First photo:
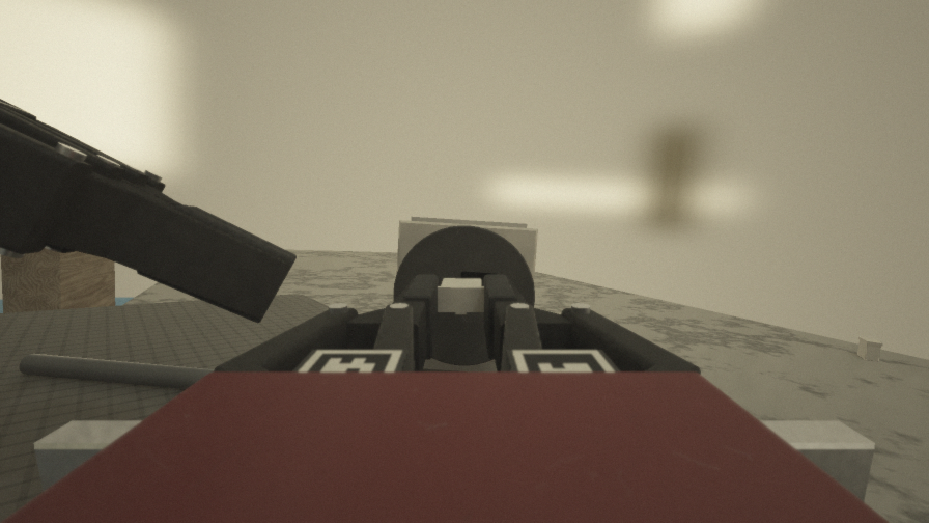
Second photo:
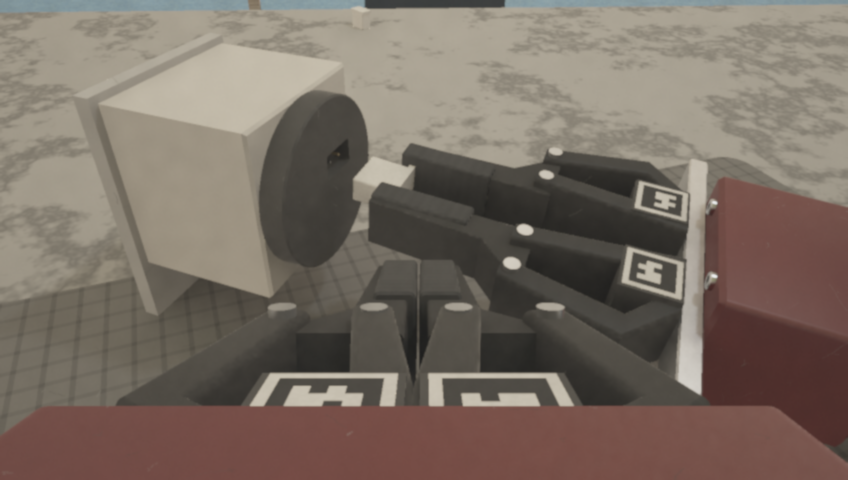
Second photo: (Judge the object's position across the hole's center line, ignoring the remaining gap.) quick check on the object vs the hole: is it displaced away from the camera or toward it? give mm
toward the camera, 5.2 mm
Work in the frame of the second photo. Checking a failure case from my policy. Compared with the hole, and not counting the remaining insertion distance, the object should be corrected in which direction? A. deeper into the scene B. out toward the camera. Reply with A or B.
A
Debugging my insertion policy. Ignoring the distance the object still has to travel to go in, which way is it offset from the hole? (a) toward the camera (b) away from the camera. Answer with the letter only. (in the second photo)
a
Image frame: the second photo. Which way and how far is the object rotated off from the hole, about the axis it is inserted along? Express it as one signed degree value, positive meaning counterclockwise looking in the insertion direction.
+4°
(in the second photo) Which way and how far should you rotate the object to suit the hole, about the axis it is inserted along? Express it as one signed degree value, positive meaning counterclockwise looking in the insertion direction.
-4°
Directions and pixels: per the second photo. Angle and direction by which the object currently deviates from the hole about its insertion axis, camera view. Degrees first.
4° counterclockwise
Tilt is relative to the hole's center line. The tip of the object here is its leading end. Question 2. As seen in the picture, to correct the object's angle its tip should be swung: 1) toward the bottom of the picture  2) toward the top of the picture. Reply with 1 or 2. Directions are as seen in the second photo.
1
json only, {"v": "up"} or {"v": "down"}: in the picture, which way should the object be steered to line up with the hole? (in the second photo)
{"v": "up"}
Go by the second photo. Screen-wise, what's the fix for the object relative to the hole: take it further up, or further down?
Take it further up on the screen.
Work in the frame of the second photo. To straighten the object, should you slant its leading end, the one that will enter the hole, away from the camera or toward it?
away
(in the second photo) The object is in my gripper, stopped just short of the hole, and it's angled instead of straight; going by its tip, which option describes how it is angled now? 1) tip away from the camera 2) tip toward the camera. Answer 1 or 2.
2
